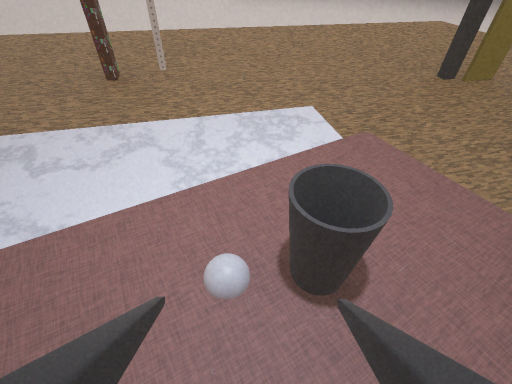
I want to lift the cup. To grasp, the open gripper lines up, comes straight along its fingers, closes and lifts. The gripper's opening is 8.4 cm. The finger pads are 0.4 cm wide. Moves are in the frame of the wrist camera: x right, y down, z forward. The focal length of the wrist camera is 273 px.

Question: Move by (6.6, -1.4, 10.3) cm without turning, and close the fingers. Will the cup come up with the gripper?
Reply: Yes

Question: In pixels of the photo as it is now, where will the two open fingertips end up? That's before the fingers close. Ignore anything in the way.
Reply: (281, 237) and (378, 238)
